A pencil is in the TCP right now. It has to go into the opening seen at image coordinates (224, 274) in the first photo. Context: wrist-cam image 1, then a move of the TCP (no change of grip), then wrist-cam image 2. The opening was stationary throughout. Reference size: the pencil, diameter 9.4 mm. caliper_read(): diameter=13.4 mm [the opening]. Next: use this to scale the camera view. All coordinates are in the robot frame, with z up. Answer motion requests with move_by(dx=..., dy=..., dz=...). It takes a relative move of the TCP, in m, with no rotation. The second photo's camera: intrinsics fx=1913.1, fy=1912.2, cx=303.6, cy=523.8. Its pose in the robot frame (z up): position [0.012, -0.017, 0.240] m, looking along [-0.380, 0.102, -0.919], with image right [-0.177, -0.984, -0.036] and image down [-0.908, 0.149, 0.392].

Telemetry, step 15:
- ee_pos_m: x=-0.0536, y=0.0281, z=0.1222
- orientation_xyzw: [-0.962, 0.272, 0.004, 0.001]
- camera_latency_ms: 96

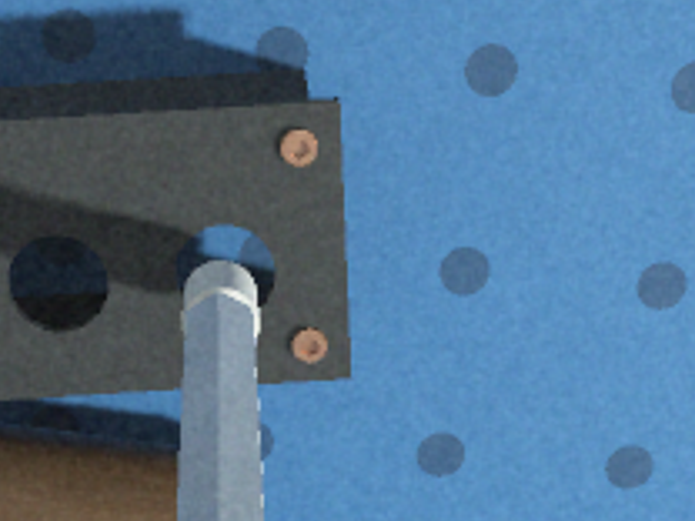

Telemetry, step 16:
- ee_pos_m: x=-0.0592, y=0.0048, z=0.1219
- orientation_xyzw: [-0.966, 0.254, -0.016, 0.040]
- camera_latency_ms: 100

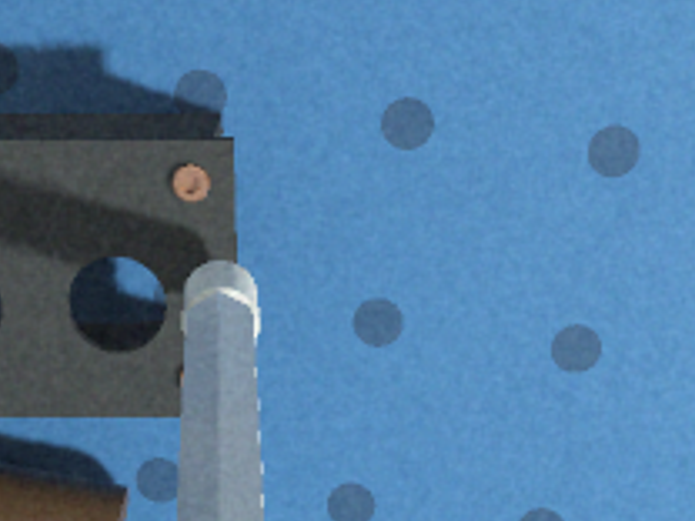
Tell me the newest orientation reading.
[-0.966, 0.254, -0.016, 0.040]
